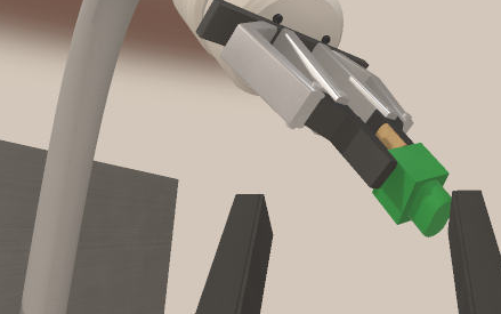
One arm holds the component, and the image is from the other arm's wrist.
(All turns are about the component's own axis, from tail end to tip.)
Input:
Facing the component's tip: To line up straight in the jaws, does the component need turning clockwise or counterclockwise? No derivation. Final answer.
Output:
Clockwise
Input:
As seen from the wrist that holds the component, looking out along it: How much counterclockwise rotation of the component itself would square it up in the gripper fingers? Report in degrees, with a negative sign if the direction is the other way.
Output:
24.6
